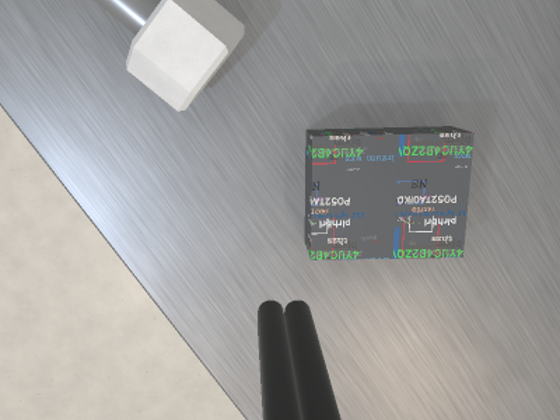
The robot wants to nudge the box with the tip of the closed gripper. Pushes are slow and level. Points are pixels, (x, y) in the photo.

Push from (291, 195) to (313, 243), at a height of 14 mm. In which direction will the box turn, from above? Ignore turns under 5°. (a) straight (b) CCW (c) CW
b
